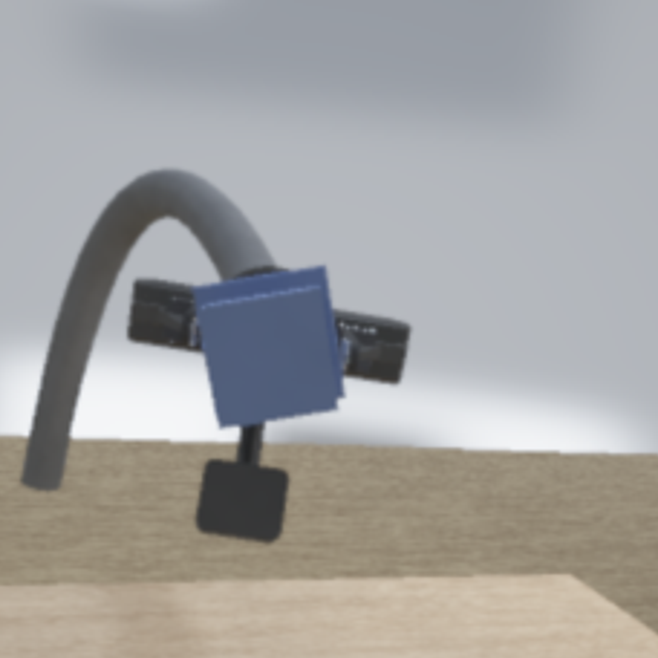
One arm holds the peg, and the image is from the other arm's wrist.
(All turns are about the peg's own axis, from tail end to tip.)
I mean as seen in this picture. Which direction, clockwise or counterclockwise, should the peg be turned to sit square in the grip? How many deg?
19° clockwise
